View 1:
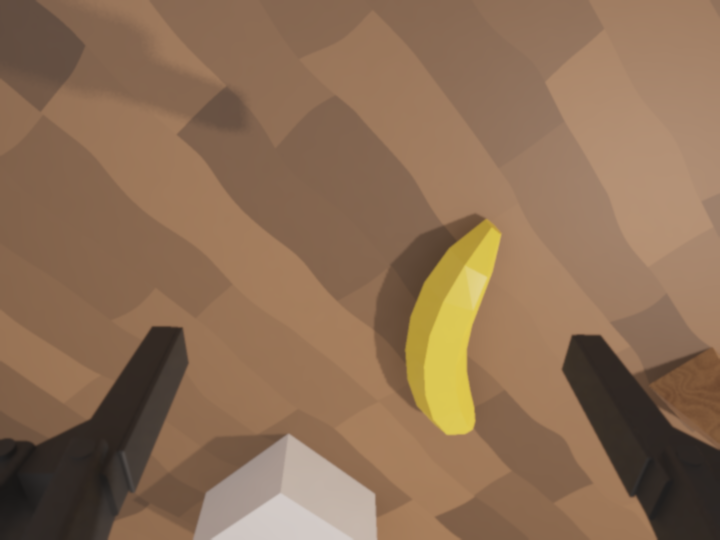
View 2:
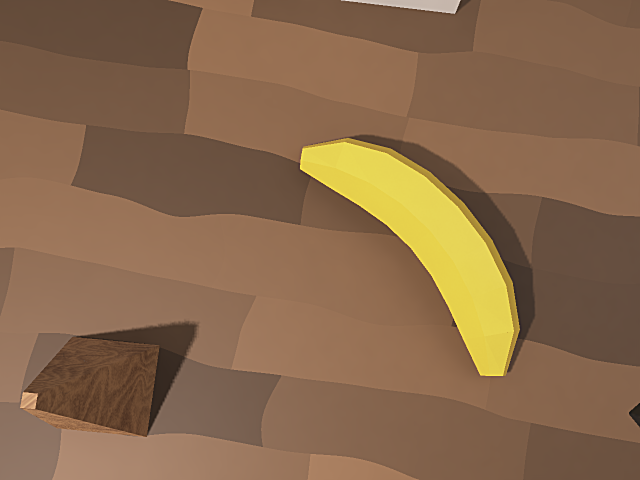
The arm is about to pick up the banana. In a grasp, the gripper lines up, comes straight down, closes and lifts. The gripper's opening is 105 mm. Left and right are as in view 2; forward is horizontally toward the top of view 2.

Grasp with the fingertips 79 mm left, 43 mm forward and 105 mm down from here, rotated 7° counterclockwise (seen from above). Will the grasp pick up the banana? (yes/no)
yes
